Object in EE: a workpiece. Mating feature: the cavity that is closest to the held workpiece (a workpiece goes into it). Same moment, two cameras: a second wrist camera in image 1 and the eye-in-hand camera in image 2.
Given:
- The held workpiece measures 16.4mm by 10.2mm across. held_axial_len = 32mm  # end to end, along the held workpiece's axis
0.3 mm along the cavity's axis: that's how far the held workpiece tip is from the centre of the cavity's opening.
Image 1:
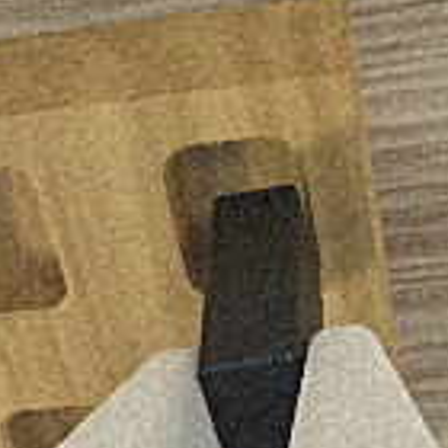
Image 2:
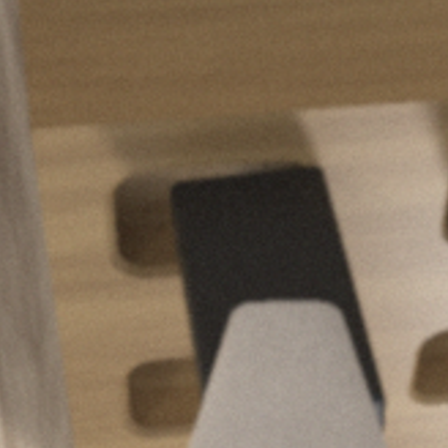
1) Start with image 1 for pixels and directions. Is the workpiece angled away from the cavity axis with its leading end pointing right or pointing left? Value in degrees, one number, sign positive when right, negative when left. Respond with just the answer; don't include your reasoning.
-1

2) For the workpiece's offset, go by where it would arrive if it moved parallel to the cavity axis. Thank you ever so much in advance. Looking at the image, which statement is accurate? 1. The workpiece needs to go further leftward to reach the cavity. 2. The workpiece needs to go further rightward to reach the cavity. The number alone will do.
1

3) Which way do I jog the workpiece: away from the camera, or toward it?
toward

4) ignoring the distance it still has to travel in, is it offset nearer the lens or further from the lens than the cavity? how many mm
further from the lens, 3.0 mm

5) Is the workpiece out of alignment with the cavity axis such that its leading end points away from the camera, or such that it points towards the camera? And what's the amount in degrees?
1 degree away

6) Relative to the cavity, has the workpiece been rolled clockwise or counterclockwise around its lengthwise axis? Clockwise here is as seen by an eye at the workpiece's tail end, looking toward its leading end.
Counterclockwise

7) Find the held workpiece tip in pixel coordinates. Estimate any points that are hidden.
x=268, y=245

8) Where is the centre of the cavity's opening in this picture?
x=243, y=220

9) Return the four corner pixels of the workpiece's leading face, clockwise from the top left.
x=216, y=198, x=292, y=184, x=318, y=289, x=245, y=302

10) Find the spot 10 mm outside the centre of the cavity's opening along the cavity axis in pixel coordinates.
x=238, y=270

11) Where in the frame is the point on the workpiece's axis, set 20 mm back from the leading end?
x=265, y=351

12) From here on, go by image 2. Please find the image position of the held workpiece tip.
x=248, y=204

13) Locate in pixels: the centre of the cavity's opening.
x=213, y=221

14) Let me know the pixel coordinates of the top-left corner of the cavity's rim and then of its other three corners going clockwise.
x=111, y=179, x=312, y=164, x=304, y=258, x=119, y=275

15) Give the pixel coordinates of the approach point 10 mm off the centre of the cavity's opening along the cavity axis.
x=227, y=291

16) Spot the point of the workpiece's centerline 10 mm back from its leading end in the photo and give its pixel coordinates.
x=262, y=272

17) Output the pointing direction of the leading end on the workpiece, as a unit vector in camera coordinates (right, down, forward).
[-0.21, -0.78, 0.59]

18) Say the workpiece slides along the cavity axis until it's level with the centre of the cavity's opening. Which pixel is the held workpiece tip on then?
x=247, y=202

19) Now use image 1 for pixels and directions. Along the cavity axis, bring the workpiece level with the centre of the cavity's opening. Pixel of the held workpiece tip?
x=268, y=243
